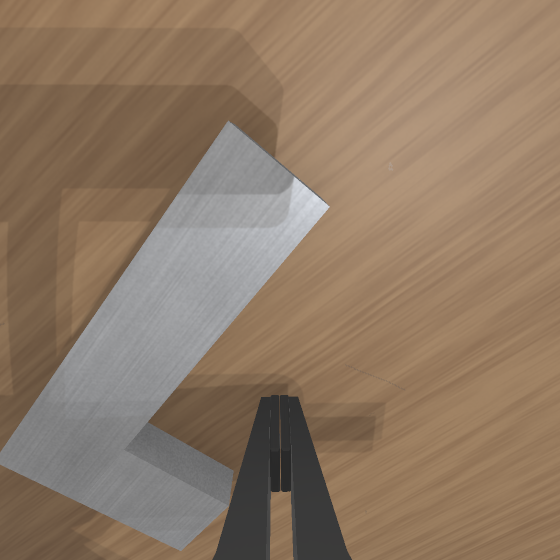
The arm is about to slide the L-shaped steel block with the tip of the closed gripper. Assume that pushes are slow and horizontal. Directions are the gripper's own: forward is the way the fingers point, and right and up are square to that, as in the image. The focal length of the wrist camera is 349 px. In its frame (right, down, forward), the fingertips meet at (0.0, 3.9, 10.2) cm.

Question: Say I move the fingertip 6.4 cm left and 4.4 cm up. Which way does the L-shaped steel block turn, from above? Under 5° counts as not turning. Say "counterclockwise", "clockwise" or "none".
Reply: counterclockwise
